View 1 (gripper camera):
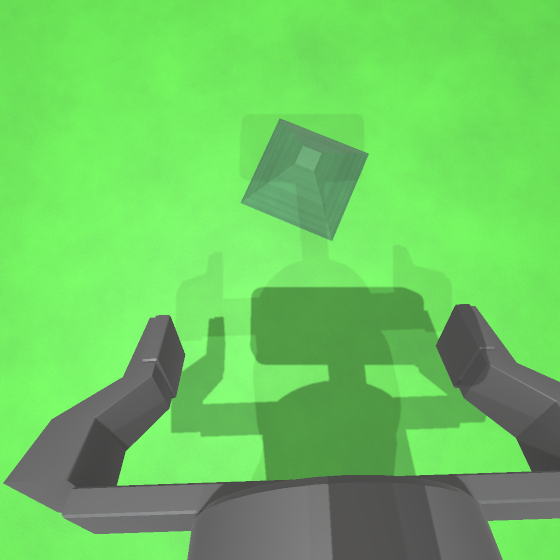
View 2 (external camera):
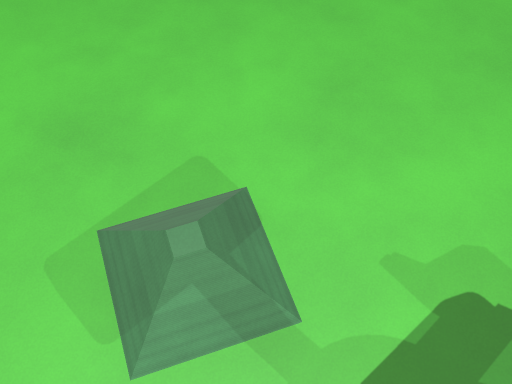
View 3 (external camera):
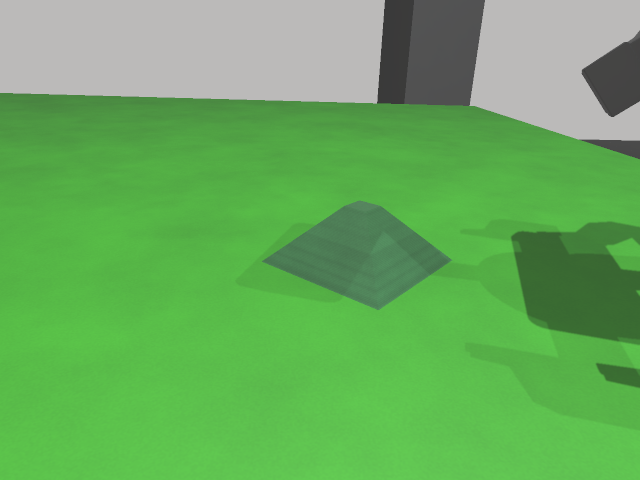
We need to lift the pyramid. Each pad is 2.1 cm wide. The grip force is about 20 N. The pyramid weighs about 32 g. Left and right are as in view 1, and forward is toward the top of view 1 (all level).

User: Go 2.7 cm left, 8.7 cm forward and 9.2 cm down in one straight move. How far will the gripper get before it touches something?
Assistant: About 8.8 cm
